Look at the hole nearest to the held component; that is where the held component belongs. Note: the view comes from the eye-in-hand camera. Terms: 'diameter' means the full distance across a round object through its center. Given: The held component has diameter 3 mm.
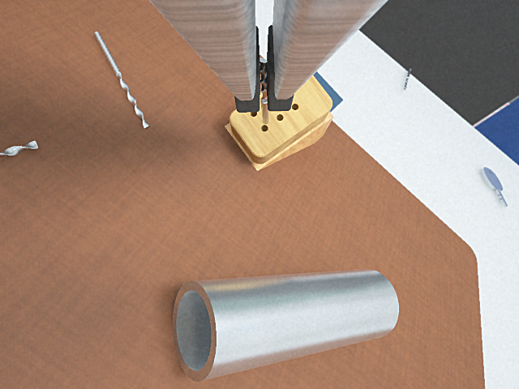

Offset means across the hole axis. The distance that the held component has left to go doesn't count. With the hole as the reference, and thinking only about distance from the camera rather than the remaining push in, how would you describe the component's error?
Closer to the camera than the target
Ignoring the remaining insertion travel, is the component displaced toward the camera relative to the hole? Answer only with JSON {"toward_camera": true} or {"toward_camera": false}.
{"toward_camera": true}
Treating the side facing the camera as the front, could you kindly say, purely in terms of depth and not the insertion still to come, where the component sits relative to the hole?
In front of it
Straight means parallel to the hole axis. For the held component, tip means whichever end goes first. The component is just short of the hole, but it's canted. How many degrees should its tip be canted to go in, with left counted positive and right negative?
+2°
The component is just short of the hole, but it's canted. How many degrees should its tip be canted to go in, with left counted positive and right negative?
+2°
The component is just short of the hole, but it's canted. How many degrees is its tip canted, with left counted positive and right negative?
-2°
